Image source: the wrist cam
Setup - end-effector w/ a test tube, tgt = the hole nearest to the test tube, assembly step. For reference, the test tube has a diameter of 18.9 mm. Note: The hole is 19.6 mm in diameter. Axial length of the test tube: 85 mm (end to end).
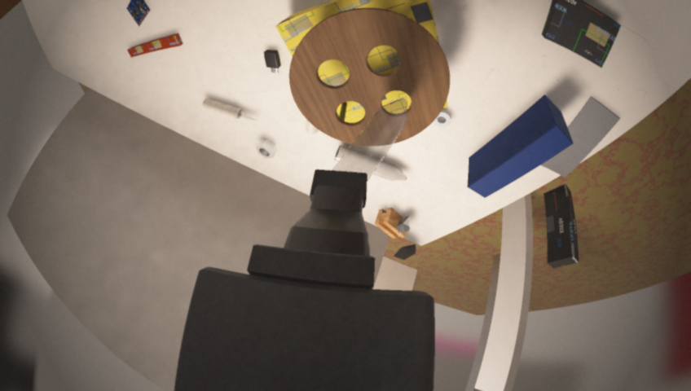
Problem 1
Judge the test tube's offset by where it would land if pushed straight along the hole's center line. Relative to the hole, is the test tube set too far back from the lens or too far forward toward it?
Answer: Too far forward toward the lens, 2.5 mm.

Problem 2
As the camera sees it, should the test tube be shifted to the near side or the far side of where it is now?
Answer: the far side

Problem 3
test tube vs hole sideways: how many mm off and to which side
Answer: 5.1 mm, right

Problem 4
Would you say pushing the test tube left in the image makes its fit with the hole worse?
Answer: No

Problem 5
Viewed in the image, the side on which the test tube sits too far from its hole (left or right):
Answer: Right

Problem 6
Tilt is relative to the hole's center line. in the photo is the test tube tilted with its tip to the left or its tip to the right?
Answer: right

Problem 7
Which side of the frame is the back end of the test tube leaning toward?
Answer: Left

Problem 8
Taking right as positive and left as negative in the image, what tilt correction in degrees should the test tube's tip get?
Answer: -31°

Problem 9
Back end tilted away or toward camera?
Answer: away

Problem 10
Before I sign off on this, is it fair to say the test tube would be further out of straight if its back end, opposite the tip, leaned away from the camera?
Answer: Yes
